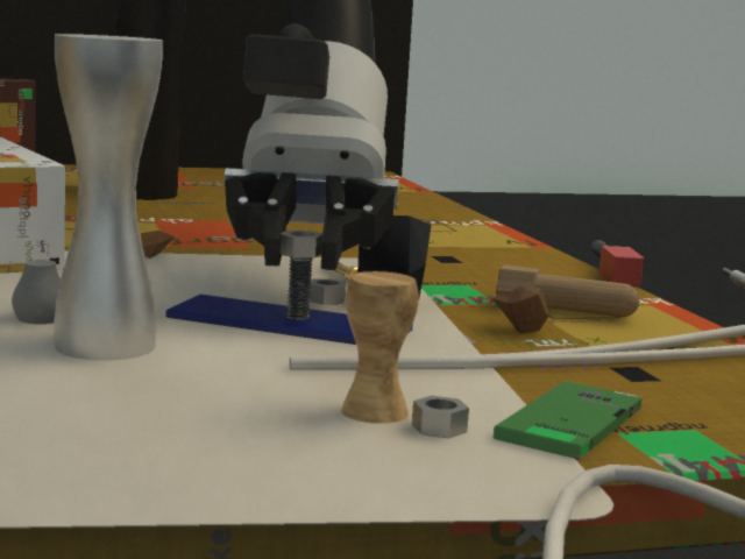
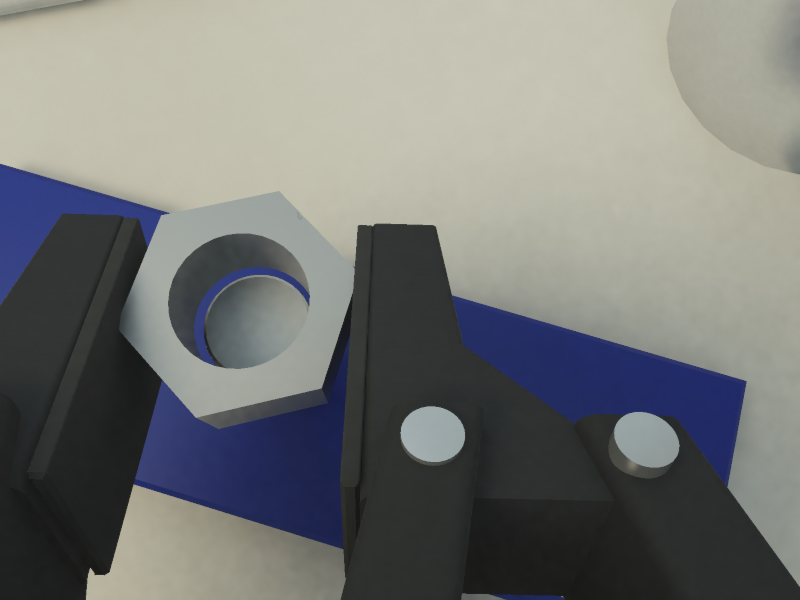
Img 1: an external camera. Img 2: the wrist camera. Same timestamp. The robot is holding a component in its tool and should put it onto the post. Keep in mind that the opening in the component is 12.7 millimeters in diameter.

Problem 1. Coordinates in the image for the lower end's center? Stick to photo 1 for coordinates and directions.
(301, 253)
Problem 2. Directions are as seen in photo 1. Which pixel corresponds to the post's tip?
(301, 257)
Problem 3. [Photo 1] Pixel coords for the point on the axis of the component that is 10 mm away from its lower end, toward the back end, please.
(301, 234)
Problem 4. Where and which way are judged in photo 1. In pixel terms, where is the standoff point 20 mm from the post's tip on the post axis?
(303, 217)
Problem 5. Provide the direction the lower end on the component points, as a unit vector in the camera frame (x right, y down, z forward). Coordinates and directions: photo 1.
[-0.05, 0.97, 0.24]
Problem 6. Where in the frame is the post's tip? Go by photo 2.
(257, 326)
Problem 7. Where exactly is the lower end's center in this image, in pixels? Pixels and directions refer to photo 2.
(256, 325)
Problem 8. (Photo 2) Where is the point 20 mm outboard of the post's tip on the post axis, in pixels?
(217, 274)
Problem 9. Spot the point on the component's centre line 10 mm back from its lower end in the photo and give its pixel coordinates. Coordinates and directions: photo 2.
(239, 300)
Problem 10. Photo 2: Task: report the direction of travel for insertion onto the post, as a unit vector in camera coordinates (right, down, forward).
[-0.02, 0.24, 0.97]
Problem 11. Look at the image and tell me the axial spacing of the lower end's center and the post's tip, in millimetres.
2
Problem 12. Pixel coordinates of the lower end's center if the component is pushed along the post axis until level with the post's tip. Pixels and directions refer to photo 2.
(258, 328)
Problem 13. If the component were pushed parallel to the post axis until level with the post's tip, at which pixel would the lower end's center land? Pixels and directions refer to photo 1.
(300, 257)
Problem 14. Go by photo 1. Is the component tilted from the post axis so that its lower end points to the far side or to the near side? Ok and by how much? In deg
1.3 deg to the far side
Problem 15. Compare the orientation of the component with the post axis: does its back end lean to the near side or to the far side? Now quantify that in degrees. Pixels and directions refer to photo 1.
1.3 deg to the near side
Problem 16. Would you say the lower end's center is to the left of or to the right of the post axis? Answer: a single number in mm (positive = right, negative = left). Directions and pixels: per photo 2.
0
